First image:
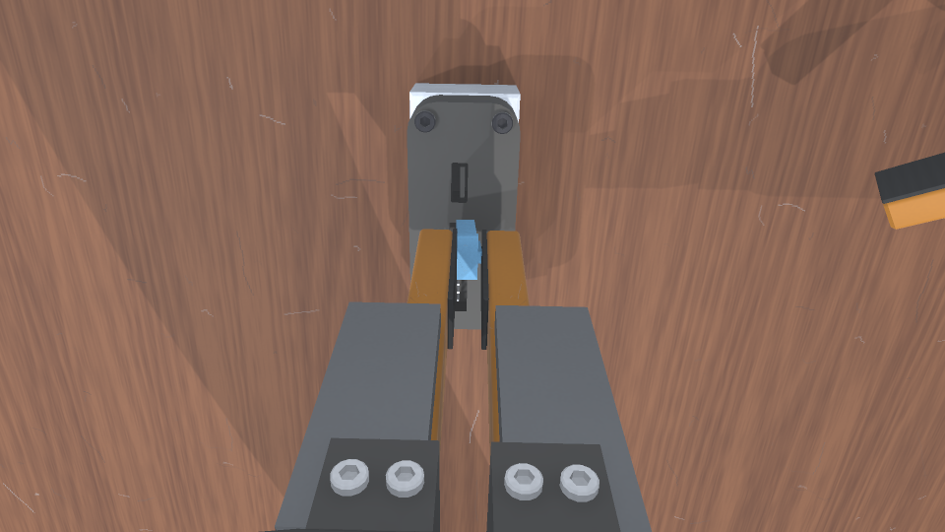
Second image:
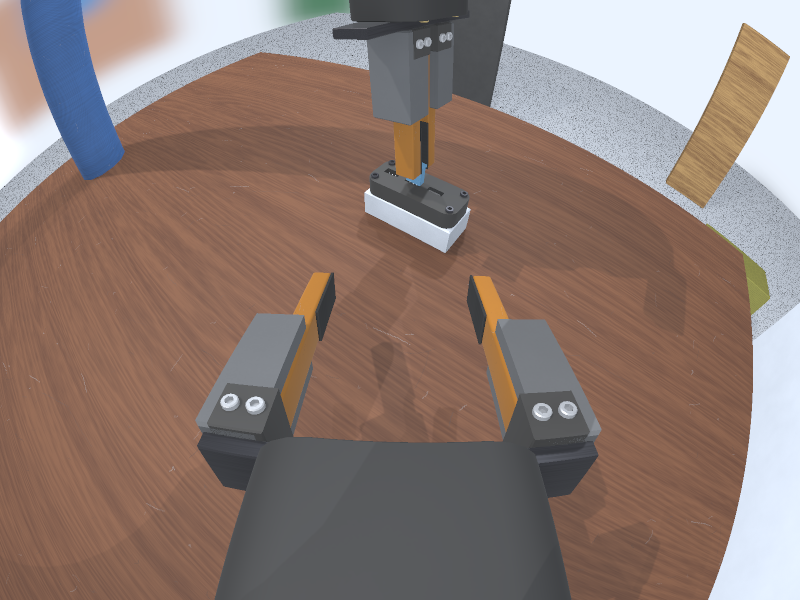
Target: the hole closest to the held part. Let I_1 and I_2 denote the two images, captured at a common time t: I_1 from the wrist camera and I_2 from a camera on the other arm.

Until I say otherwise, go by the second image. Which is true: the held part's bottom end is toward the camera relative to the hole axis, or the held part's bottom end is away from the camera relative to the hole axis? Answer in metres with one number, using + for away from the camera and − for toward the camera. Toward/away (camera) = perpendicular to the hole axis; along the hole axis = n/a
-0.0029
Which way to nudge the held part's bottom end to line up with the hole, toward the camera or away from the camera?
Away
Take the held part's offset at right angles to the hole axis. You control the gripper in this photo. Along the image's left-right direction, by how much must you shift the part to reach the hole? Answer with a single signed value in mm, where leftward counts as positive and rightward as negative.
+1.0 mm
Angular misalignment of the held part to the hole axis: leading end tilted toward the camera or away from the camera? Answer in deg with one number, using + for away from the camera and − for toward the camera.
3.7
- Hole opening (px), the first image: (458, 241)
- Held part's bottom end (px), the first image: (464, 237)
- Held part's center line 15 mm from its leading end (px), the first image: (467, 254)
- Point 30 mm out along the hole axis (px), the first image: (455, 282)
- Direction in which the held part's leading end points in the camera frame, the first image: [-0.04, -0.38, 0.92]
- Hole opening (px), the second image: (413, 181)
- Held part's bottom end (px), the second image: (414, 181)
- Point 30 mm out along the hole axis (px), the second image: (416, 148)
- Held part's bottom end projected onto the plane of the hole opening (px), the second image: (414, 184)
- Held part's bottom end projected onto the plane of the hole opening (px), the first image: (465, 234)
